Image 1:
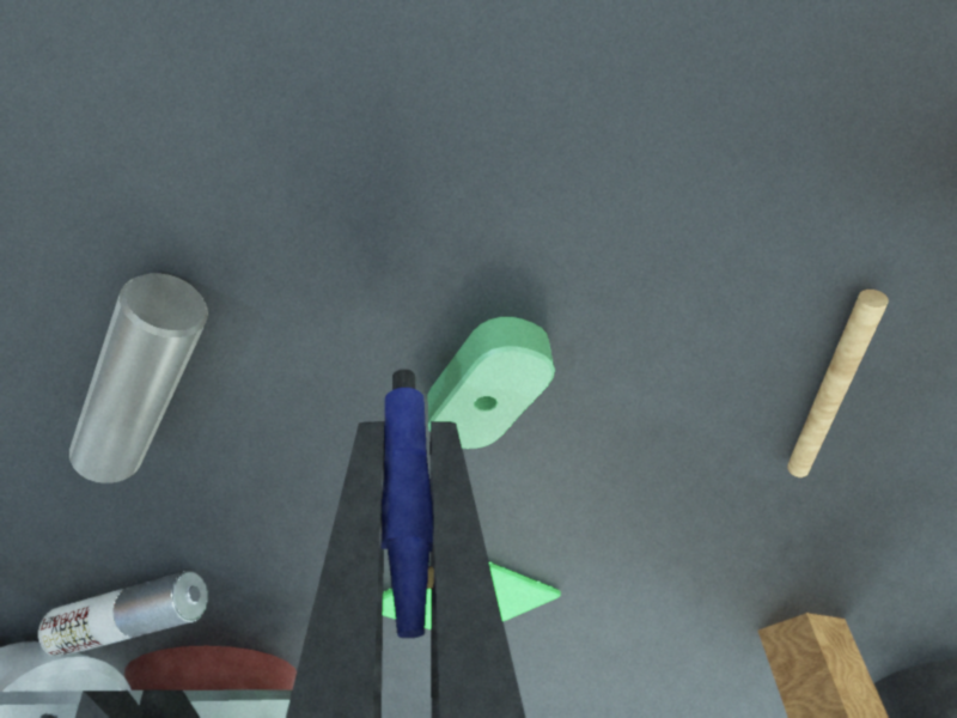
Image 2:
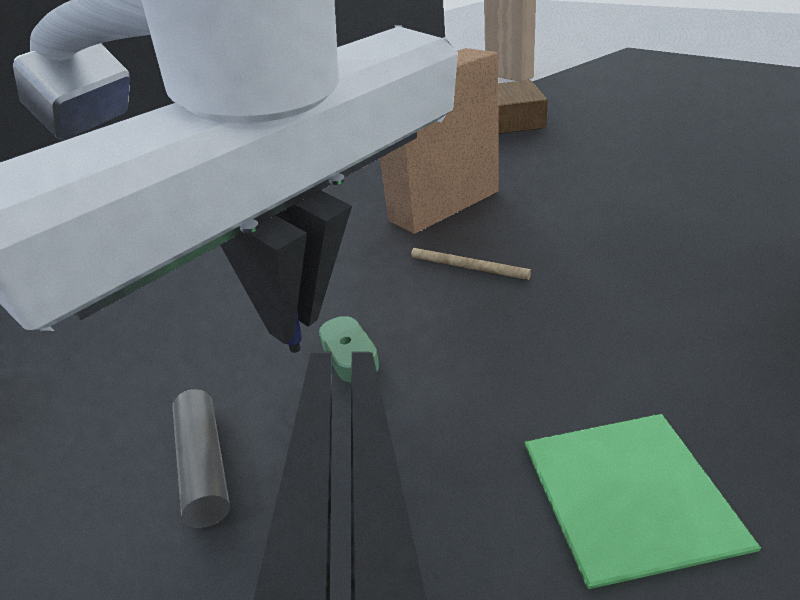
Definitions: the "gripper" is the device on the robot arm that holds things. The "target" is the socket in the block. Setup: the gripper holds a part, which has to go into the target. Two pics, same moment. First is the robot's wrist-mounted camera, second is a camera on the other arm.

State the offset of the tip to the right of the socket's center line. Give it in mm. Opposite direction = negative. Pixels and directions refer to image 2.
-19.6
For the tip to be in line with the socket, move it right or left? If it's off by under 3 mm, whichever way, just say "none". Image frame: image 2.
right
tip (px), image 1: (403, 375)
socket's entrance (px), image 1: (485, 403)
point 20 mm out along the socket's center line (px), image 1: (494, 490)
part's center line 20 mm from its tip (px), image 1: (406, 472)
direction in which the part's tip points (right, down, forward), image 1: [-0.09, -0.78, 0.62]
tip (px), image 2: (295, 349)
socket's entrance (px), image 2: (345, 340)
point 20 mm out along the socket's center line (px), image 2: (336, 299)
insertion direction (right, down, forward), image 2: [0.11, 0.80, 0.58]
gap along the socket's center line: 2.2 mm
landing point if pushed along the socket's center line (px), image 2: (296, 353)
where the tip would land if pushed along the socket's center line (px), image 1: (403, 367)
